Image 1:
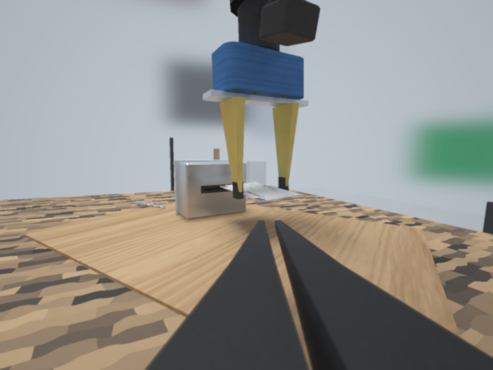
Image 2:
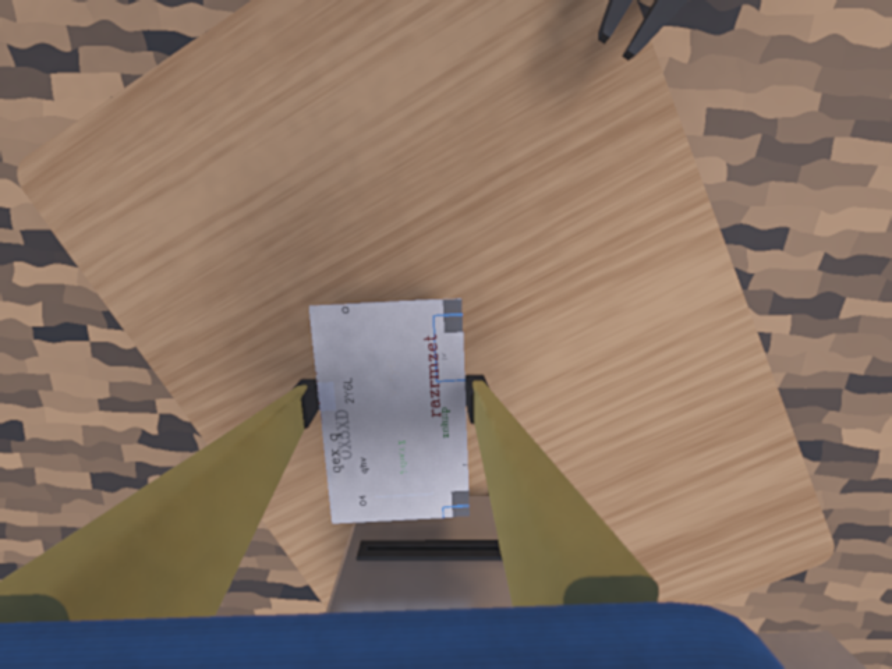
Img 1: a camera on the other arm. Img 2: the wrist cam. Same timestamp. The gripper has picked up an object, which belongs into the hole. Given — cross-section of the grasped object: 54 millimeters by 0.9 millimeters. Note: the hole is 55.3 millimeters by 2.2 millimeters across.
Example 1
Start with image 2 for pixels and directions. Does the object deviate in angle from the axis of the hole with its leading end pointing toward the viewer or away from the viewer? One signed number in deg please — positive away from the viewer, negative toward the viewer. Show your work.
Leading end at (401, 519)
50 mm back along its center line: (392, 398)
If it were straight, that would be at (394, 401)
The difference has a component of 2.9 px away from the viewer
At about 1.11 px/mm, that's 2.9 / 1.11 = 2.6 mm
Its tail end leans asin(2.6 / 50) = 3° that way, so its leading end points toward the viewer
Answer: -3

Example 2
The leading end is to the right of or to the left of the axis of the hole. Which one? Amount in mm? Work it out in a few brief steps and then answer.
Leading end at (401, 519), hole at (432, 547)
Gap along the axis ≈ 20.1 mm
Pushed straight in, it lands at (403, 561)
Its miss has a component of 29.5 px to the left
Scale that way ≈ 2.42 px/mm
Offset = 29.5 / 2.42 = 12.2 mm
Answer: 12.2 mm left

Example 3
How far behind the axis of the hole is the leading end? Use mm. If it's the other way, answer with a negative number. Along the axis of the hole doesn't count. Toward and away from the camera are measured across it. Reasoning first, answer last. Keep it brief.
Image 2: leading end at (401, 519), hole at (432, 547)
Image 1: leading end at (238, 184), hole at (223, 188)
Let g be the gap along the axis, d the offset away from image 2's camera, and s the offset to the right in image 2
s ≈ -12.2 mm
In image 2 it looks 10.2 mm out along the axis: 0.73 g + 0.68 d + 0.03 s = 10.2
In image 1 it looks -10.2 mm across the axis (down is positive): 0.92 d + 0.39 s = -10.2
Solving: g = 20.0 mm, d = -5.9 mm
Answer: -5.9

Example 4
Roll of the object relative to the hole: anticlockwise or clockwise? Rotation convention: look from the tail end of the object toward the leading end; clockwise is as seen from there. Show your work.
Across its leading end, its midline runs from (336, 522) to (465, 515)
Matched to the hole, that would run from (336, 520) to (466, 517)
So it's rolled about 2° anticlockwise
Answer: Anticlockwise
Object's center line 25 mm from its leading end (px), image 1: (249, 187)
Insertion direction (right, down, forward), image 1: [-0.52, -0.11, 0.84]
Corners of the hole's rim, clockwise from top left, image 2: (368, 546), (497, 545), (497, 549), (367, 550)
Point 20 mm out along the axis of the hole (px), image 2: (430, 506)
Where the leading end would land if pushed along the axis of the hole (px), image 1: (231, 182)

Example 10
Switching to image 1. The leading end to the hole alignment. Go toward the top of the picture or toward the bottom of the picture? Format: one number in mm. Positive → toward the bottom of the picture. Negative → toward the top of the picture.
9.9

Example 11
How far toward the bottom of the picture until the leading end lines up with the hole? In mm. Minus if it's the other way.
9.9
